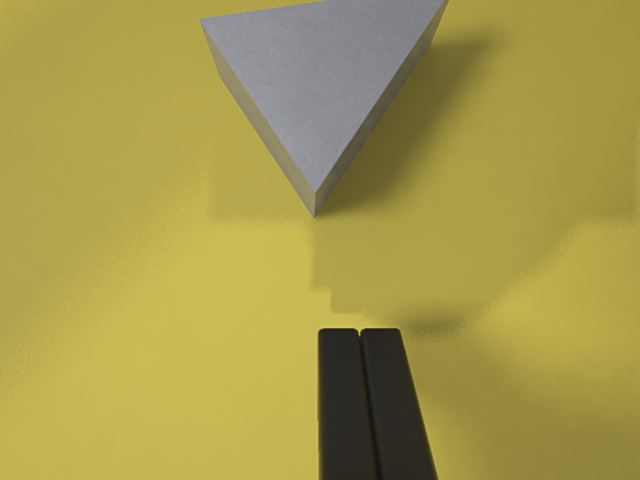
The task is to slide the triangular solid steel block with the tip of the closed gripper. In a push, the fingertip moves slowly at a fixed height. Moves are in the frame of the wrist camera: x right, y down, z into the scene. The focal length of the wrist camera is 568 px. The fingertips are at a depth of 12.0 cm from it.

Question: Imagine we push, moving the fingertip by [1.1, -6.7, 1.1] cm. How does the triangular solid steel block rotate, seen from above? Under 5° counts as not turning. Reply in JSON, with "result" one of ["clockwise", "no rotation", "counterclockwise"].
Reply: {"result": "counterclockwise"}

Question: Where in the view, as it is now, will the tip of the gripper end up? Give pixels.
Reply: [401, 61]

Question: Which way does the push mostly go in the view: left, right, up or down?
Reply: up

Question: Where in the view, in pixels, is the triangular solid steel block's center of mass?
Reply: [323, 89]

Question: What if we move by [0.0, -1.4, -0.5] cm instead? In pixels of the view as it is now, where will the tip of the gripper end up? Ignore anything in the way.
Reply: [358, 295]

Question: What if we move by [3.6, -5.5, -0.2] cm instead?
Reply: [529, 96]
